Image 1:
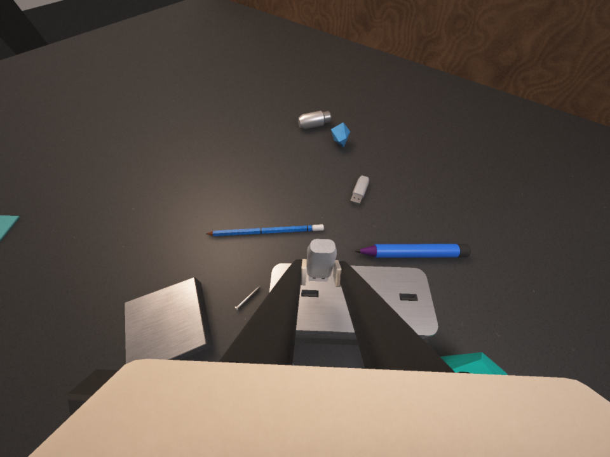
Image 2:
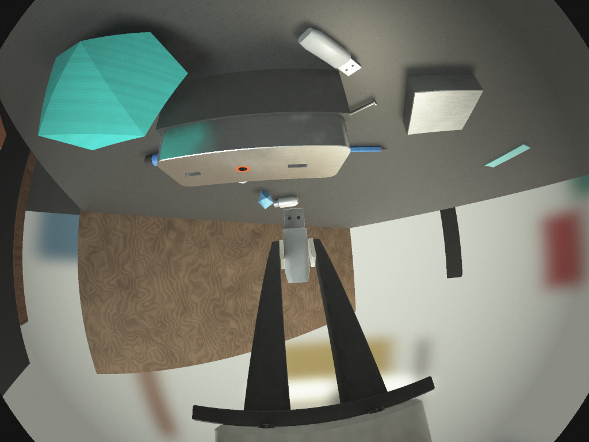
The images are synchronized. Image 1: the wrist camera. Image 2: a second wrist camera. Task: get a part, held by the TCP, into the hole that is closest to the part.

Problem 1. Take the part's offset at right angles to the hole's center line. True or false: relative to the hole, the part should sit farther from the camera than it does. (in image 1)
False
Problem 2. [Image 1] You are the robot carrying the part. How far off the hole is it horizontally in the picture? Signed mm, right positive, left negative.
+4.5 mm
